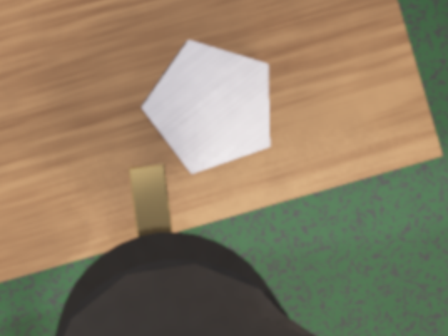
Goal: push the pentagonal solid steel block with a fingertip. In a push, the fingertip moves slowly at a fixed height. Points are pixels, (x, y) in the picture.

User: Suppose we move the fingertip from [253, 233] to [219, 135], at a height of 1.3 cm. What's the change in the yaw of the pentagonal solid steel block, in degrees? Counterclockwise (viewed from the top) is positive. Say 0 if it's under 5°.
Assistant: 0
